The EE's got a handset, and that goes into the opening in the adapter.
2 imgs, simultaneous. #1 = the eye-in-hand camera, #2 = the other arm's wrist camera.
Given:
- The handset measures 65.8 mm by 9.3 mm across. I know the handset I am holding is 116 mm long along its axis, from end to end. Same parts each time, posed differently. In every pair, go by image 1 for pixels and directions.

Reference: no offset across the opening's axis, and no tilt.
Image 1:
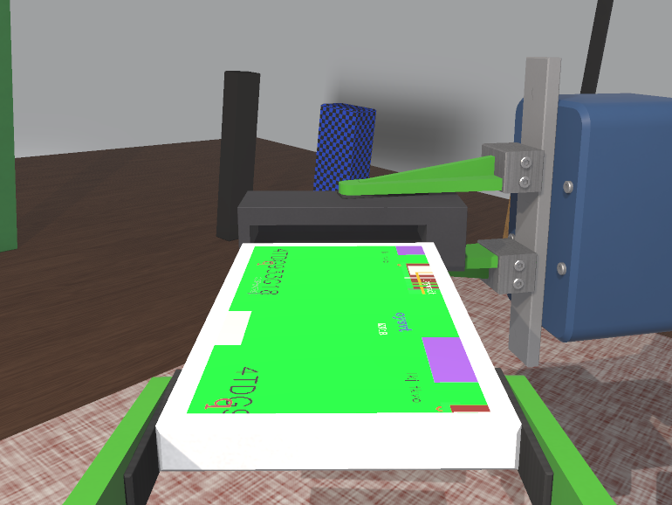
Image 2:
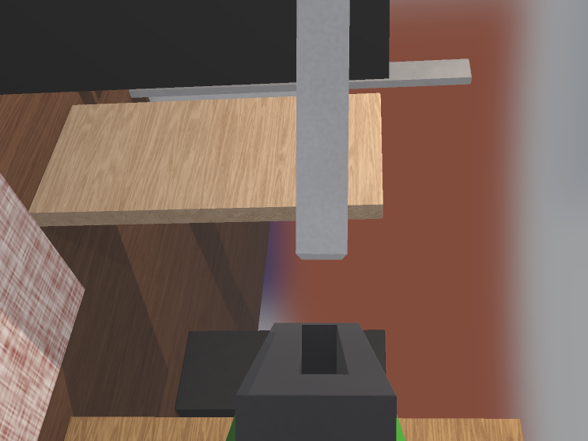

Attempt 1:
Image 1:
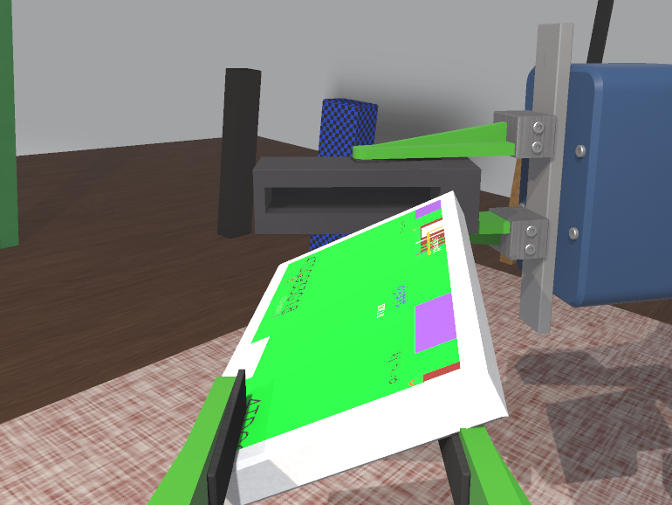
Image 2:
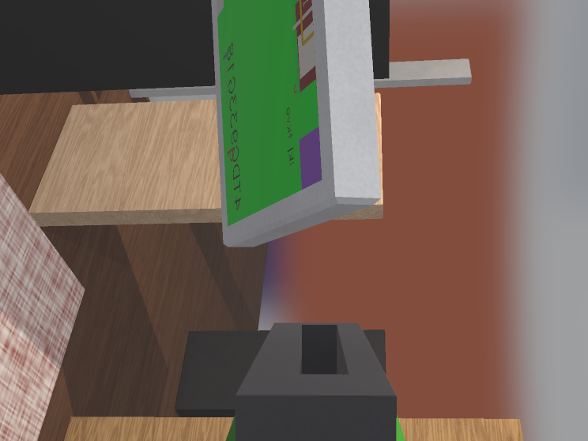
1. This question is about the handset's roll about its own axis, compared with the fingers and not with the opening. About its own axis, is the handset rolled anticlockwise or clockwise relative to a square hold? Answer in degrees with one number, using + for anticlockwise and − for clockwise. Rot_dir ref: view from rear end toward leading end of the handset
26

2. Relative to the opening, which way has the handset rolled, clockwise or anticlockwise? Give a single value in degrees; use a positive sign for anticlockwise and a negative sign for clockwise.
26

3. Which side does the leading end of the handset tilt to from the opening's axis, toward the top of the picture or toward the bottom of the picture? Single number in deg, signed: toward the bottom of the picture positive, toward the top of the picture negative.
-4

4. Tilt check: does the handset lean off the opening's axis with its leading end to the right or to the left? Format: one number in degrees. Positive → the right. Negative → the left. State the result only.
6

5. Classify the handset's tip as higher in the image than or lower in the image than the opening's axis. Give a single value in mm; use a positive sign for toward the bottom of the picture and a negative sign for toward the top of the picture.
7.7

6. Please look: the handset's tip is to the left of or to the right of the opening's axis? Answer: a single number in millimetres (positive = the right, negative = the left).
5.2

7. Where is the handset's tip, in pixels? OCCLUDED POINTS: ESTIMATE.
(369, 239)

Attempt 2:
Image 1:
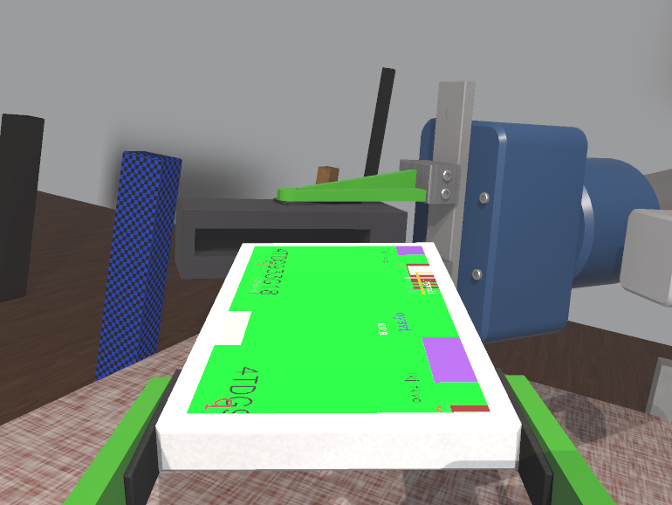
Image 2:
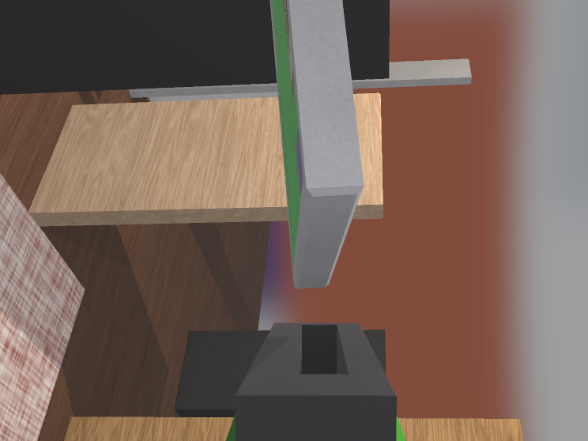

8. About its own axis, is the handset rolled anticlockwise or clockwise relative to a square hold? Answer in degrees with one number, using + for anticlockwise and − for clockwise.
0

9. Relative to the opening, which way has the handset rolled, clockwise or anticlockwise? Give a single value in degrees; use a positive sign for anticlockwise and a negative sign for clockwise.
5

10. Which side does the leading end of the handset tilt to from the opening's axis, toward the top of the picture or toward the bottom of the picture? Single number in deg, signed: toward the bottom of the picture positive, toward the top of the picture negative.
-4

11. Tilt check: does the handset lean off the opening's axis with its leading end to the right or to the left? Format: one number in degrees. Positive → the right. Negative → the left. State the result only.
18

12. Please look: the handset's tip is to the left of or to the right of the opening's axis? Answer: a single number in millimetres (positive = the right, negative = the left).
13.4

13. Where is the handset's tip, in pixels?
(338, 254)

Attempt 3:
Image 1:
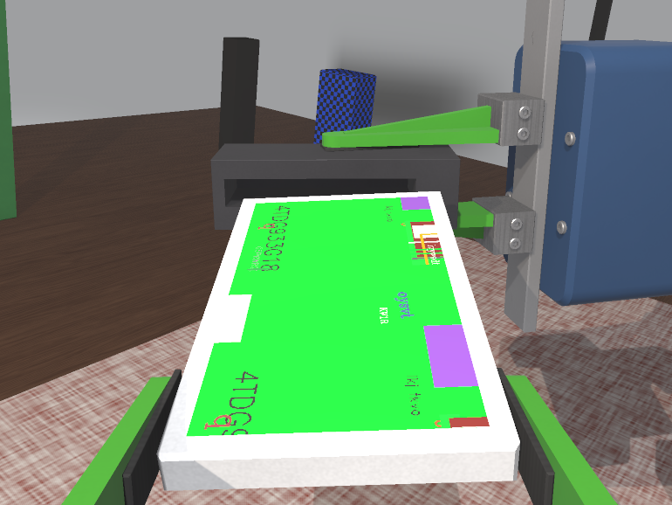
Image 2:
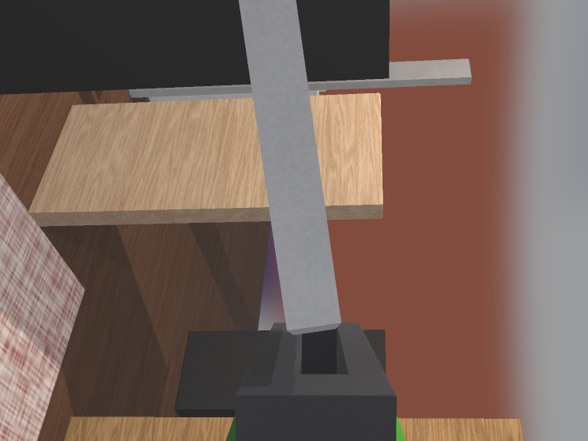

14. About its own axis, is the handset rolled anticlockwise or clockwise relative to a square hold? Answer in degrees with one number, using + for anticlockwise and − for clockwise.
3

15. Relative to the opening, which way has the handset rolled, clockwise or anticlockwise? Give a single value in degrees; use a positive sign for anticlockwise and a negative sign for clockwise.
3

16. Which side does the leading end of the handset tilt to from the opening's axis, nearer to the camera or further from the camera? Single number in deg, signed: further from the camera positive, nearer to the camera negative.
-8

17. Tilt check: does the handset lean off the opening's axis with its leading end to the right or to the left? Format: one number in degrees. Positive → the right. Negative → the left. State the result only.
0

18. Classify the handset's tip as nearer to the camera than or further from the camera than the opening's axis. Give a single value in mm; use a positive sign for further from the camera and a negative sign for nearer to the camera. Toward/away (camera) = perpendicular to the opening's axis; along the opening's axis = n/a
2.1

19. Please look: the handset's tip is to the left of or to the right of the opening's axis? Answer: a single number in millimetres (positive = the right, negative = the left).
7.7

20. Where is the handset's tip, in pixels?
(342, 206)

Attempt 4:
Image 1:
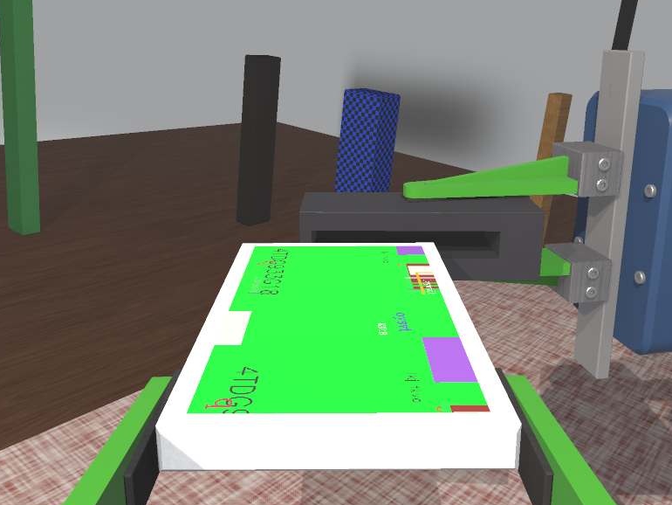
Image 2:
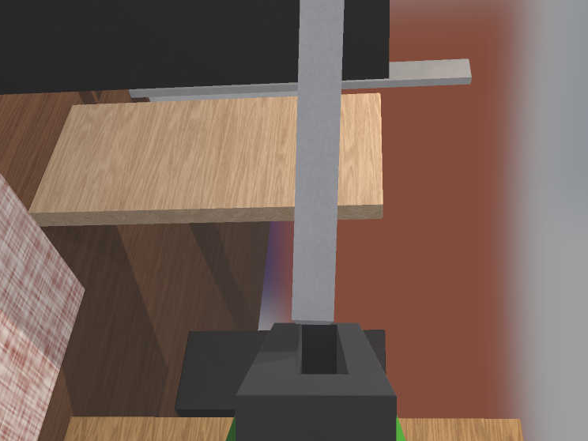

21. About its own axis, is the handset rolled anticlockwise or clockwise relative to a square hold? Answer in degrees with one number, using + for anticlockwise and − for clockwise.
0

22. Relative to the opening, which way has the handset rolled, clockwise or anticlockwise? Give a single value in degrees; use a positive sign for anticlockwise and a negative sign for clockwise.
0

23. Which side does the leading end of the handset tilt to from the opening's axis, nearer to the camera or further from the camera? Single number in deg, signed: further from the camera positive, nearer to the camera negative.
1

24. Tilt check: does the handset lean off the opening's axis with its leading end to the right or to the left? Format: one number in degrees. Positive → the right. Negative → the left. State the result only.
-2

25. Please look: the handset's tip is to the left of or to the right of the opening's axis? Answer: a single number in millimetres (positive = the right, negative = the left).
-23.8

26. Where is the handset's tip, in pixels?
(338, 254)
